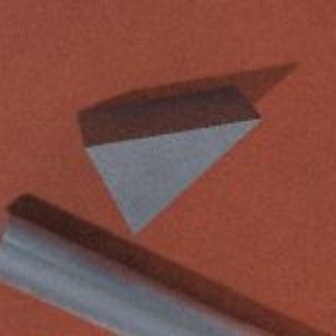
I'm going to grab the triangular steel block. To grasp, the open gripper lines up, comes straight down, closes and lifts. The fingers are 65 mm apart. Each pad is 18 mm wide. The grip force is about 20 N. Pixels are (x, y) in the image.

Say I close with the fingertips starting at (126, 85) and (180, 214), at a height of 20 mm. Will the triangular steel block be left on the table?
No.
